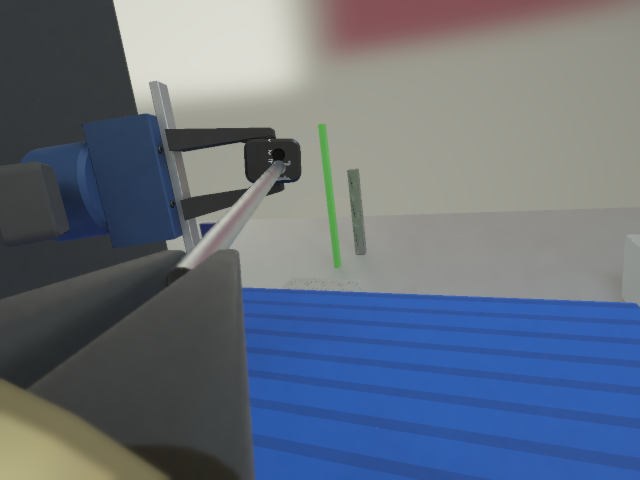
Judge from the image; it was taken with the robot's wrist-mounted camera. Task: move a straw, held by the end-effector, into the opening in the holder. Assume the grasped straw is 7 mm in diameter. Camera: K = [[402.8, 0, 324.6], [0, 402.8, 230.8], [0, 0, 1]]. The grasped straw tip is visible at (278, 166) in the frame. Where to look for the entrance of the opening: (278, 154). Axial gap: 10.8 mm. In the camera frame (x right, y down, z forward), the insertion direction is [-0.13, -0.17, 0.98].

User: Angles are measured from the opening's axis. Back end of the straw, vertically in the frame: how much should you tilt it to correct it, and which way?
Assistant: 8°, up
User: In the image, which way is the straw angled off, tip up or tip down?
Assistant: Tip up
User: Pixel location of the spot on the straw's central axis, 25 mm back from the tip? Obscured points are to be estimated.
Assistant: (272, 173)
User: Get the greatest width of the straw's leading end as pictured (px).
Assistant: 12
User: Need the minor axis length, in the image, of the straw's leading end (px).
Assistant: 12
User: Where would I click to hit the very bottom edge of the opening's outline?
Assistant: (278, 161)
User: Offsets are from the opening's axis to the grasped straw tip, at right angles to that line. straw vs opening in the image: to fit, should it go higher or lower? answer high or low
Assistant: high
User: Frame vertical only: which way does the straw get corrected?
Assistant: Toward the top
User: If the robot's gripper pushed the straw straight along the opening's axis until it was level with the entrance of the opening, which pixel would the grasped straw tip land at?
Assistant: (278, 166)
